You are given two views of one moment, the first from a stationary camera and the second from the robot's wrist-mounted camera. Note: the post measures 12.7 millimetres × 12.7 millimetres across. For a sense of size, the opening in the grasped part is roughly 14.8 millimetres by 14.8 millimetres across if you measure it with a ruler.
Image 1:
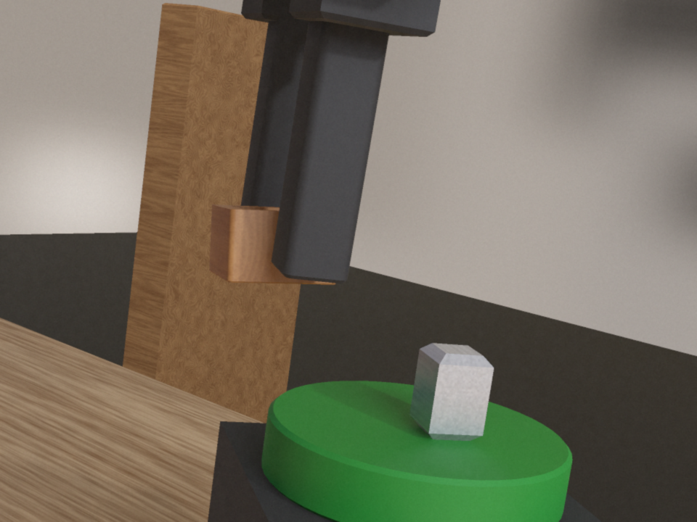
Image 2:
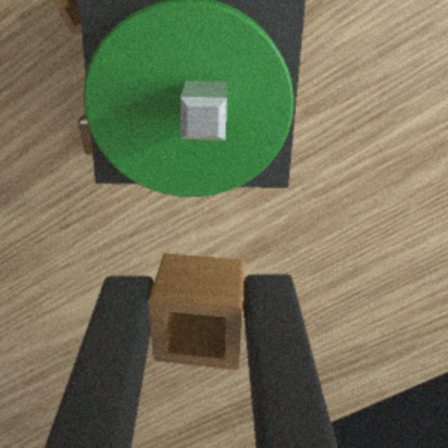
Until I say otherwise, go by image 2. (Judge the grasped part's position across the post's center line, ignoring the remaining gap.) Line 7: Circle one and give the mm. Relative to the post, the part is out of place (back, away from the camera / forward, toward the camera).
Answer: Back, away from the camera, 43.9 mm
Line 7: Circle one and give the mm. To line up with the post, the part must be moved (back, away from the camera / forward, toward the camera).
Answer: Forward, toward the camera, 43.9 mm
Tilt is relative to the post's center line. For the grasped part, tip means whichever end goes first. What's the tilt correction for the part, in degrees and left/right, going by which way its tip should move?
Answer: 5.0° left
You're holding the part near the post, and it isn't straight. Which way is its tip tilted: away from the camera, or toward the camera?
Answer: toward
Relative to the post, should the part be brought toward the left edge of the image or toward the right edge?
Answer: It should be brought toward the left edge.
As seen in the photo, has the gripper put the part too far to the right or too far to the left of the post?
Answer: It has put it too far to the right.
